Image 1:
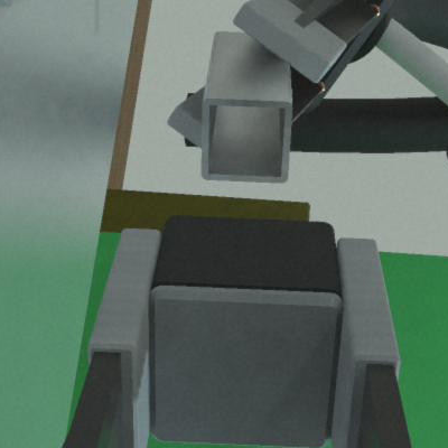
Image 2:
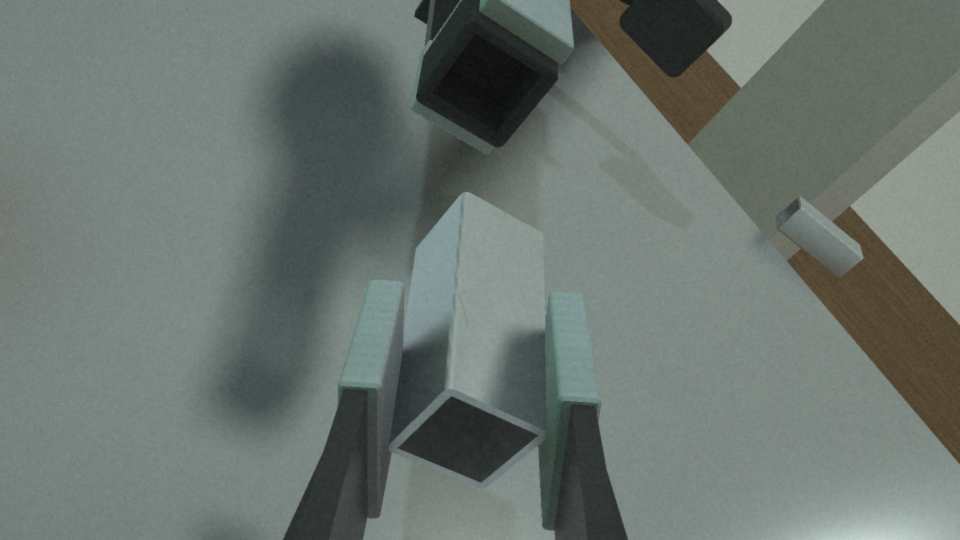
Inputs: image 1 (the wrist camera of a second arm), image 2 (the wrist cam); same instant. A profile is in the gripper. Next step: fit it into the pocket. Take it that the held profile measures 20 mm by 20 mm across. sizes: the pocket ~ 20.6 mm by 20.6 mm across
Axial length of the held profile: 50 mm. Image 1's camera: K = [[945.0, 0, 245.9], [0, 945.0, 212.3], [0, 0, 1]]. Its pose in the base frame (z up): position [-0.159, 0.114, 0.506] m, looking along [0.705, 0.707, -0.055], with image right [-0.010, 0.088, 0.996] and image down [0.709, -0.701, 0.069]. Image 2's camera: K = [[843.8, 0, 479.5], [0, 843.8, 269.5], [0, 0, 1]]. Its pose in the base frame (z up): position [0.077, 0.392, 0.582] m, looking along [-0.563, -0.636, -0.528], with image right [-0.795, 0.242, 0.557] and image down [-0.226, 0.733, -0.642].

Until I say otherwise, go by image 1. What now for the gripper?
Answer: Shift the profile 1.7 mm right and 1.6 mm to the far side. Then push it straight in.
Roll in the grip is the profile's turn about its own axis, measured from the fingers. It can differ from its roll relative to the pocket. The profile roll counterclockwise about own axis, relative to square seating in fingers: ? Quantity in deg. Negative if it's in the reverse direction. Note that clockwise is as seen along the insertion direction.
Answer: -31
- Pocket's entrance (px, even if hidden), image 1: (246, 289)
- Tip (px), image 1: (246, 141)
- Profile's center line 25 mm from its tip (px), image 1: (248, 101)
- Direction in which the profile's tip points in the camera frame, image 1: [-0.02, 0.46, -0.89]
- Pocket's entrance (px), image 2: (486, 88)
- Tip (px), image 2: (478, 243)
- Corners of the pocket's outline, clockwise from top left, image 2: (474, 36), (541, 79), (496, 135), (431, 96)
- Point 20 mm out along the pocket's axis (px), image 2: (483, 130)
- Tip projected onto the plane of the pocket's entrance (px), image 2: (487, 95)
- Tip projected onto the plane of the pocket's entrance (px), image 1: (237, 281)
